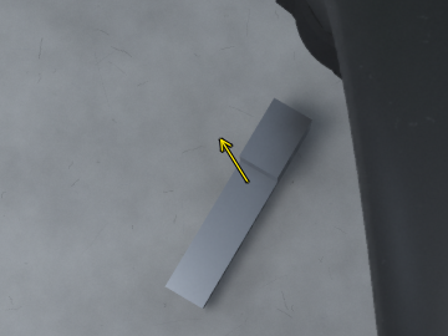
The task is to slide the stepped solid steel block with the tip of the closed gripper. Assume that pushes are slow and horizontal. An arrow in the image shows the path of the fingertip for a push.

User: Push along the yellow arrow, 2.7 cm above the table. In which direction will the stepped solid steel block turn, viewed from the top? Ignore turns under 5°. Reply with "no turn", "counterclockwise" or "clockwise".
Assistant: no turn
